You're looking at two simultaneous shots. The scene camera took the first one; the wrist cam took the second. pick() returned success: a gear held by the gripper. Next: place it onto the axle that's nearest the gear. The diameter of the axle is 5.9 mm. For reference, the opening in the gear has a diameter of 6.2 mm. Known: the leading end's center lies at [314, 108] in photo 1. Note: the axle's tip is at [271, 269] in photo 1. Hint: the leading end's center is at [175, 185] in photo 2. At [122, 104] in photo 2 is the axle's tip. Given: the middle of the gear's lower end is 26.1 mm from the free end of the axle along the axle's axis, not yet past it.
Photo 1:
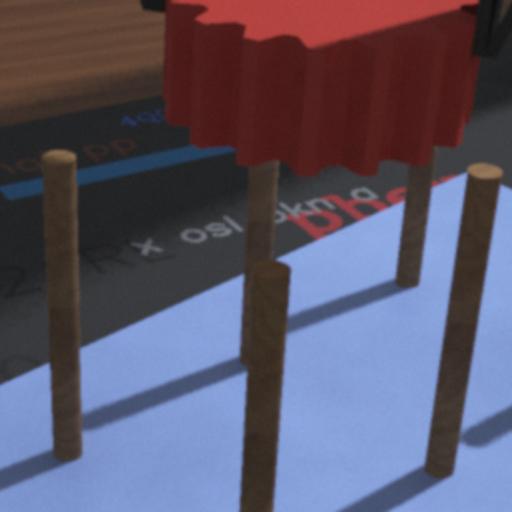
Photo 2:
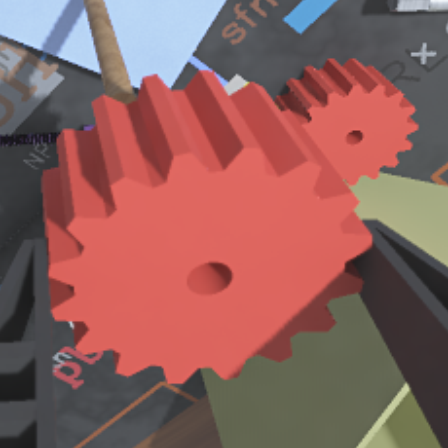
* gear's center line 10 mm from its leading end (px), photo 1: [320, 41]
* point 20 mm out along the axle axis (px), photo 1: [279, 148]
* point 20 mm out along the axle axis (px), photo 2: [141, 171]
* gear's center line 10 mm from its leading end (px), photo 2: [193, 234]
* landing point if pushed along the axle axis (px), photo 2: [143, 94]
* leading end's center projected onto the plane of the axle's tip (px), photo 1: [302, 268]
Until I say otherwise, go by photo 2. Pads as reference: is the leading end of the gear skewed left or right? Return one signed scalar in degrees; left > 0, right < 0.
1.0
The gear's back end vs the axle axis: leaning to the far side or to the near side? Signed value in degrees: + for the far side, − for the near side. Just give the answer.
0.7
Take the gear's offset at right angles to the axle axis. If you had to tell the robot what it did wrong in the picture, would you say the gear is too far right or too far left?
I'd say it's too far right.
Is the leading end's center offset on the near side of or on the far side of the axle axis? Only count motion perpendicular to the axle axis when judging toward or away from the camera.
near side
